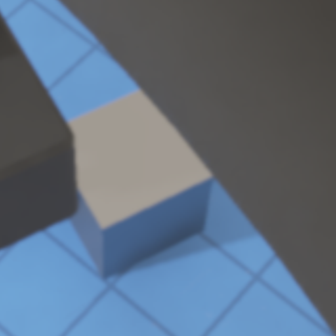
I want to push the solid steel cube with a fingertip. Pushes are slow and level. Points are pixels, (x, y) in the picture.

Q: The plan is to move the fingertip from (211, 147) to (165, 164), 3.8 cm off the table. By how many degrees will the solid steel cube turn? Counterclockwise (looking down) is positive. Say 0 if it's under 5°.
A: 0
